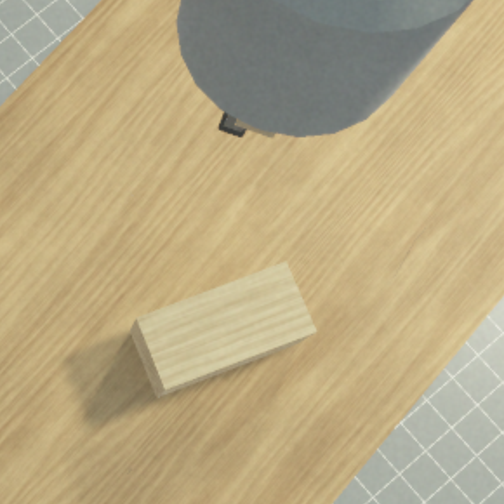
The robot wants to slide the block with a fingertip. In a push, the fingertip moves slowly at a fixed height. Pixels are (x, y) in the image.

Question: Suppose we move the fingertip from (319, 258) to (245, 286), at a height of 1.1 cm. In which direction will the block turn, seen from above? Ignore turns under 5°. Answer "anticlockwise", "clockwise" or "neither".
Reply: anticlockwise
